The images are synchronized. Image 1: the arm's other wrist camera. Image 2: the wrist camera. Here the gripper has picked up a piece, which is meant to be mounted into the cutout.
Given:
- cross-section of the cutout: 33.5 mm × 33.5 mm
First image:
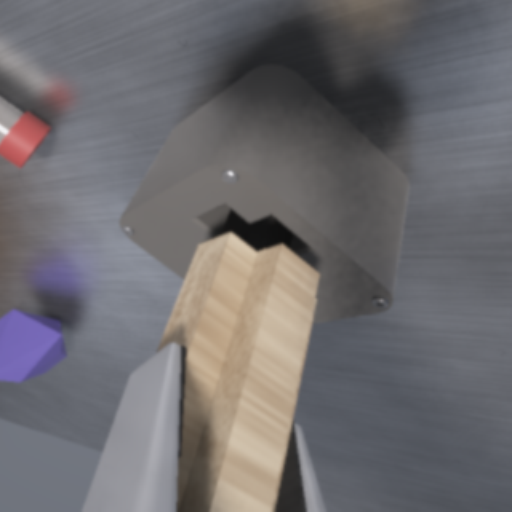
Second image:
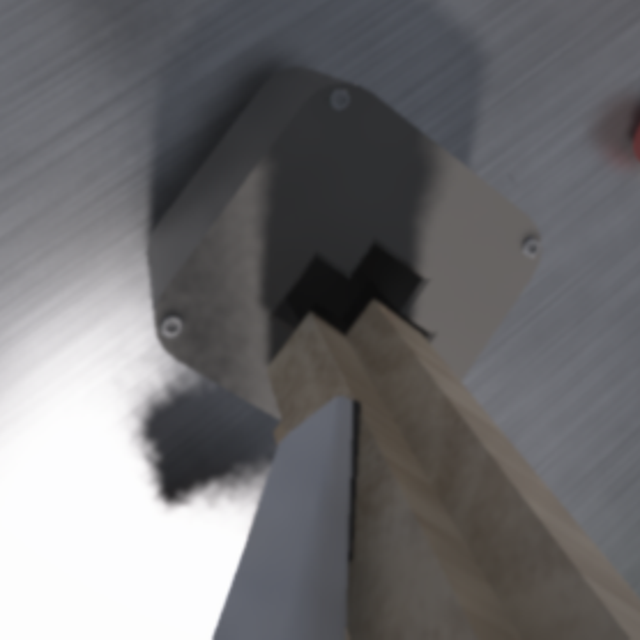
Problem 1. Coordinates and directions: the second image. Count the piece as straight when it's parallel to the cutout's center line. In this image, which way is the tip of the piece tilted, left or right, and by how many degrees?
Right, 2 degrees

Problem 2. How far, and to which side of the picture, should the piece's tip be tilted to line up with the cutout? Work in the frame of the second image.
2° to the left

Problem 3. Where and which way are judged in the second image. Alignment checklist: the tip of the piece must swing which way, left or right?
left

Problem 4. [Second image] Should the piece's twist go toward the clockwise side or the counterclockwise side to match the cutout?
counterclockwise

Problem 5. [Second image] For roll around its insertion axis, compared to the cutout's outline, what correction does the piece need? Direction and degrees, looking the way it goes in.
Counterclockwise 2°

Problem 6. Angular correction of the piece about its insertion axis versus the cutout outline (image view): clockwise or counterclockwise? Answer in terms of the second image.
counterclockwise

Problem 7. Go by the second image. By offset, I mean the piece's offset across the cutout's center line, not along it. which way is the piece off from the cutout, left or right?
left

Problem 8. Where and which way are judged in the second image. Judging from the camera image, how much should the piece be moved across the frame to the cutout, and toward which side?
4.7 mm toward the right

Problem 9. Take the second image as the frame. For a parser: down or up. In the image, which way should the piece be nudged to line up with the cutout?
up
